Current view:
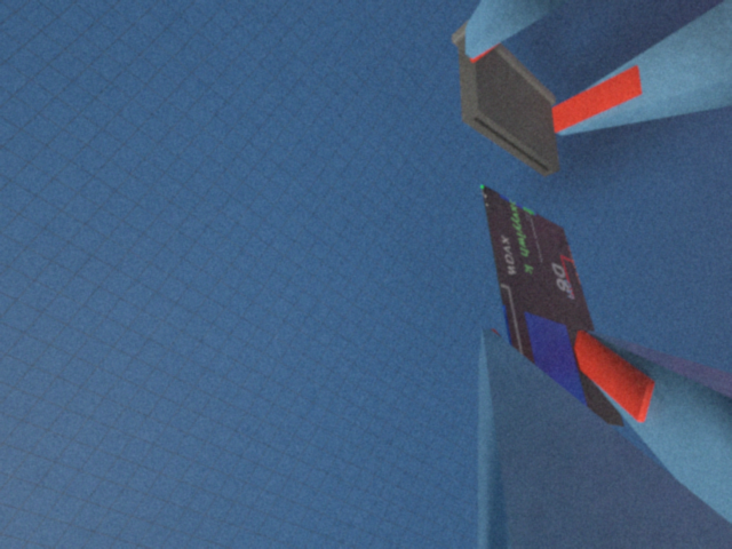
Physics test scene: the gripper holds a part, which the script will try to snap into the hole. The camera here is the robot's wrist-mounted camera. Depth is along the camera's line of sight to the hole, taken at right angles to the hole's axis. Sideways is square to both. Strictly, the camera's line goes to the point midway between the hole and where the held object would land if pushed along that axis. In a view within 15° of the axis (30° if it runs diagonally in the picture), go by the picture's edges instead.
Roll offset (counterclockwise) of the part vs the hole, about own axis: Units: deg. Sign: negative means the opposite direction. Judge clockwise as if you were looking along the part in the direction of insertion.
+6

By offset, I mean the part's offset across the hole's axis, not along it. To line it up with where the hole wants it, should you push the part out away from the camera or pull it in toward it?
Pull in

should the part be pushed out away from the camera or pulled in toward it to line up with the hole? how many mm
pulled in toward the camera, 19.5 mm

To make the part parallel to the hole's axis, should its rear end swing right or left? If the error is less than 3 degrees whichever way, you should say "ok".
left

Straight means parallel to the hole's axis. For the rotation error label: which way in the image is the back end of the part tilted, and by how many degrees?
Right, 6°

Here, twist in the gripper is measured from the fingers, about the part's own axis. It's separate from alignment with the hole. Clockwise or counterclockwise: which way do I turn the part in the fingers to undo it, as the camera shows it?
counterclockwise

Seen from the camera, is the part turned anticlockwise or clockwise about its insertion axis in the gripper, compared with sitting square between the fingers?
Clockwise

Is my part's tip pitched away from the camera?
Yes.

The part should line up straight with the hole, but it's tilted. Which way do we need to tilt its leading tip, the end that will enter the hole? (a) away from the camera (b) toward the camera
b
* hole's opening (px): (516, 148)
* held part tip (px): (525, 208)
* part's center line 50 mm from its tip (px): (552, 314)
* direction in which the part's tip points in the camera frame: [0.03, -0.88, 0.48]
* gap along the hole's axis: 17.8 mm
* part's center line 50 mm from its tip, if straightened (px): (536, 322)
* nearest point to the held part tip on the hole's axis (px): (520, 188)
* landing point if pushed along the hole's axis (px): (521, 171)
